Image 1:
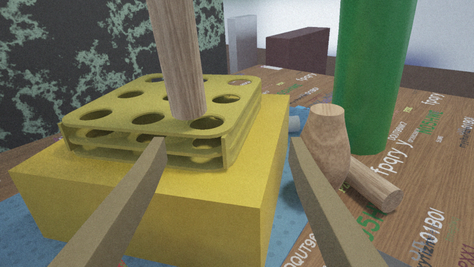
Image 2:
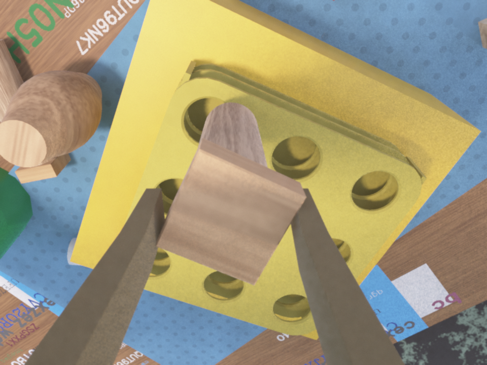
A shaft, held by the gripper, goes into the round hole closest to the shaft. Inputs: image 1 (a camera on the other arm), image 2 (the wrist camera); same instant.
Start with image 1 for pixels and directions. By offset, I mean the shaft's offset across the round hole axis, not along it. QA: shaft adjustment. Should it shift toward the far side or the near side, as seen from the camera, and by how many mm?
Far side, 1 mm
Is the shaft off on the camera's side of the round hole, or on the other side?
the camera's side
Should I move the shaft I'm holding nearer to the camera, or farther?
I should move it farther.
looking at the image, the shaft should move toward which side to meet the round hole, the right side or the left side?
the right side
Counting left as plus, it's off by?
12 mm
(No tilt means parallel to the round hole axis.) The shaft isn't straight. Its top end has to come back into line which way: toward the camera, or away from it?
away
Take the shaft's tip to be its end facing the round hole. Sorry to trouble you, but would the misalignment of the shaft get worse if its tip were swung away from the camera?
Yes
